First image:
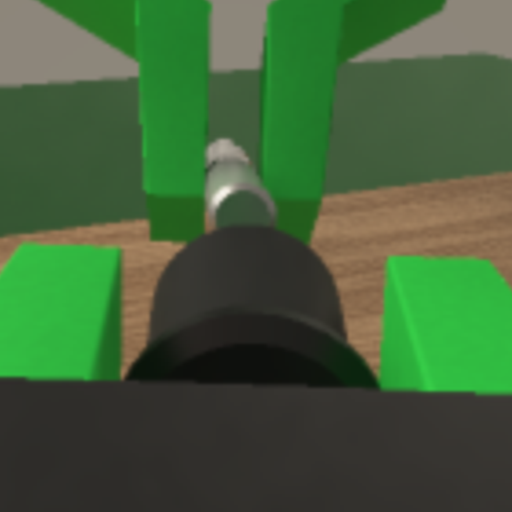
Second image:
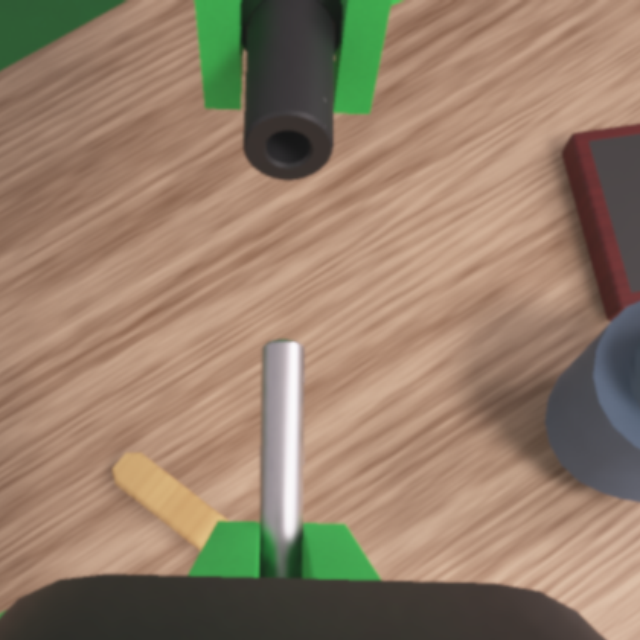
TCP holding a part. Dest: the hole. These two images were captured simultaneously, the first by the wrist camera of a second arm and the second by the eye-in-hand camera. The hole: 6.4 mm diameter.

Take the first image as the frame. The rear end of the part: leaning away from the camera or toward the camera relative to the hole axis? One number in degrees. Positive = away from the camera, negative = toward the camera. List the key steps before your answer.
Leading end at [242, 217]
50 mm back along its center line: [229, 175]
If it were straight, that would be at [239, 97]
The difference has a component of 76.0 px away from the camera
At about 8.34 px/mm, that's 76.0 / 8.34 = 9.1 mm
Its rear end leans asin(9.1 / 50) = 10° that way, so its leading end points toward the camera
Final answer: 10

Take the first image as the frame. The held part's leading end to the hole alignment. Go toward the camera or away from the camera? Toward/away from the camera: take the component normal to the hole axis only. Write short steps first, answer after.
The first image: leading end at [242, 217], hole at [246, 313]
The second image: leading end at [283, 344], hole at [288, 149]
Let g be the gap along the axis, d the offset away from the first image's camera, and s the offset to the right in the first image
s ≈ -0.1 mm
In the first image it looks 8.4 mm out along the axis: 0.34 g - 0.94 d = 8.4
In the second image it looks 23.6 mm out along the axis: 0.75 g + 0.66 d - 0.06 s = 23.6
Solving: g = 29.8 mm, d = 1.9 mm
Final answer: Toward

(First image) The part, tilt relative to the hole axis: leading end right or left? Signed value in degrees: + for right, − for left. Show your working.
Leading end at [242, 217]
50 mm back along its center line: [229, 175]
If it were straight, that would be at [239, 97]
The difference has a component of 12.4 px left
At about 8.54 px/mm, that's 12.4 / 8.54 = 1.5 mm
Its rear end leans asin(1.5 / 50) = 2° that way, so its leading end points right
Final answer: 2

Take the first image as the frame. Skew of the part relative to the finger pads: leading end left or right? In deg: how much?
Right, 1°
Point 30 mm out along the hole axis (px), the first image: [242, 198]
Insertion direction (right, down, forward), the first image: [0.00, 0.31, -0.95]
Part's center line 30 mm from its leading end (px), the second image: [280, 559]
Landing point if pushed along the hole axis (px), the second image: [287, 159]
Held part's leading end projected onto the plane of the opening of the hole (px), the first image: [245, 337]

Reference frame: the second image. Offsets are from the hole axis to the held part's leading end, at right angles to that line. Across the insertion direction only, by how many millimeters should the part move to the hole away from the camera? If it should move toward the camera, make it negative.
-1.8 mm

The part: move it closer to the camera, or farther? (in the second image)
Closer
